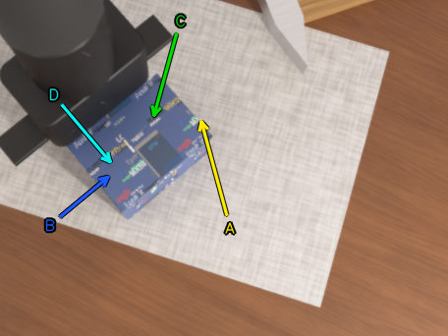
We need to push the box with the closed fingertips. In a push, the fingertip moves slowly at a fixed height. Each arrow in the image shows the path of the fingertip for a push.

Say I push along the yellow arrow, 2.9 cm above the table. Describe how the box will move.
It slides, and turns counterclockwise by about 30° (seen from above).
